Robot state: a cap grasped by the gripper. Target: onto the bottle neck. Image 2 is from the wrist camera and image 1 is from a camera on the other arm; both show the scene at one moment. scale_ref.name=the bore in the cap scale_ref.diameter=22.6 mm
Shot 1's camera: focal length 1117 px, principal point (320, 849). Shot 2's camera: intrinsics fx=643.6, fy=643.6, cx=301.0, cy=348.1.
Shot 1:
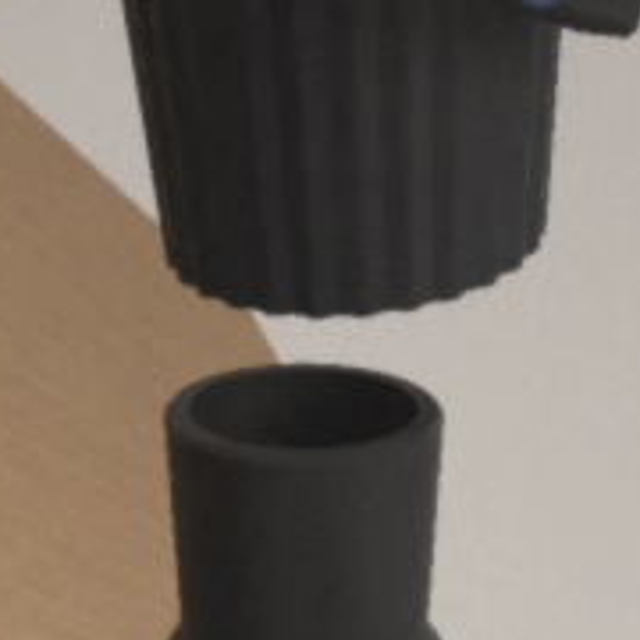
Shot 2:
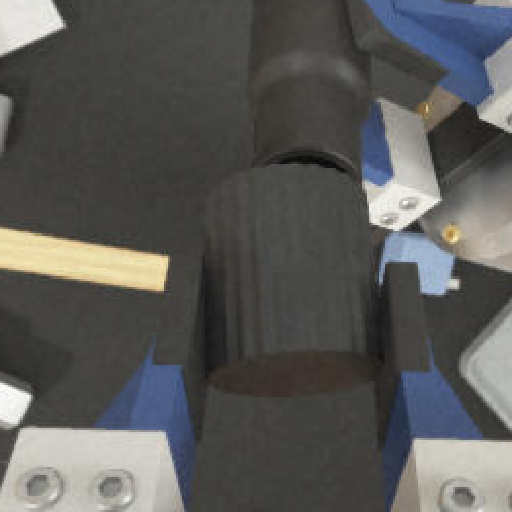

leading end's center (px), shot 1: (353, 231)
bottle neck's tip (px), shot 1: (303, 405)
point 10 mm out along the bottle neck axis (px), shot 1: (303, 262)
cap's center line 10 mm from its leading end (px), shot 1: (345, 76)
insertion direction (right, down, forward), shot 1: [-0.01, 0.76, 0.65]
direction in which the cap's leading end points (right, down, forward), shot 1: [0.07, 0.64, 0.76]
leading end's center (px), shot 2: (285, 209)
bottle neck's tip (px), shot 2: (306, 188)
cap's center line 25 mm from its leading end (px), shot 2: (294, 347)
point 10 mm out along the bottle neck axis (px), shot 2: (305, 231)
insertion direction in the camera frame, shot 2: [0.02, -0.90, 0.44]
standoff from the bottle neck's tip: 11 mm
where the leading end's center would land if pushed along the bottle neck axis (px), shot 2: (287, 162)
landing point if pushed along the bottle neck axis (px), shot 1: (349, 377)
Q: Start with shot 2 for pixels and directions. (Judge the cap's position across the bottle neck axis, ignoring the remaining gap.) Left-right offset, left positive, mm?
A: 4 mm
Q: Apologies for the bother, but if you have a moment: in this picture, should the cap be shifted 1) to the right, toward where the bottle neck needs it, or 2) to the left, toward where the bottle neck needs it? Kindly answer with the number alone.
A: 1
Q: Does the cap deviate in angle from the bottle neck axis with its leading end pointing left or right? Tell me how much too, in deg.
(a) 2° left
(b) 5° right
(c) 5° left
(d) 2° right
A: c
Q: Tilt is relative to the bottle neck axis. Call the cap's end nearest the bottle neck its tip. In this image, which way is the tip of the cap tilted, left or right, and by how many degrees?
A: Left, 5 degrees
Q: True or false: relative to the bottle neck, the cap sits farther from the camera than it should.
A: False
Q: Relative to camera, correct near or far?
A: Far
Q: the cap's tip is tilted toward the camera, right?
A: yes
